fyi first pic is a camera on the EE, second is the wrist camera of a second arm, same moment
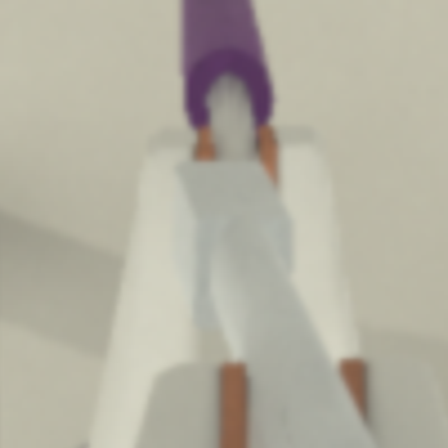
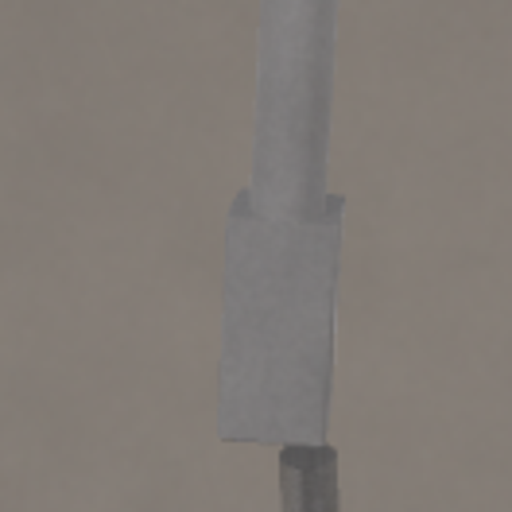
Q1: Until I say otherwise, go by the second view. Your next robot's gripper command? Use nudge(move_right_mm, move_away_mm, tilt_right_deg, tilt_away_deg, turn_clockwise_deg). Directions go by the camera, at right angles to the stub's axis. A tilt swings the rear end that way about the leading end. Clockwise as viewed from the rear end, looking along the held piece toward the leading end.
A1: nudge(2.7, 0.5, -6, 1, -4)
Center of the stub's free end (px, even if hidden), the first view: (241, 196)
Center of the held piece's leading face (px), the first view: (217, 212)
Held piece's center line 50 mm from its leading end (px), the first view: (297, 398)
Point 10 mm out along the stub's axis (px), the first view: (244, 223)
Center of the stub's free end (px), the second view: (307, 455)
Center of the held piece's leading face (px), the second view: (276, 422)
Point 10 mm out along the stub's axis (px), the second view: (302, 348)
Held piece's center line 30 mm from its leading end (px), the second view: (294, 85)
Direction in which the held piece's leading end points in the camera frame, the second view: [-0.06, 0.96, 0.28]
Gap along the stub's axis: 3.4 mm
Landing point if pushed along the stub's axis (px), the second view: (278, 458)
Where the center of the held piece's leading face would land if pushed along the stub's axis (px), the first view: (216, 203)

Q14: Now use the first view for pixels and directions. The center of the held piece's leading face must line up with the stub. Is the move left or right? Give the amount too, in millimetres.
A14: Right, 2.7 mm

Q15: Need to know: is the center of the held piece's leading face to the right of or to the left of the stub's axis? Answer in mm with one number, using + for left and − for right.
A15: 2.7
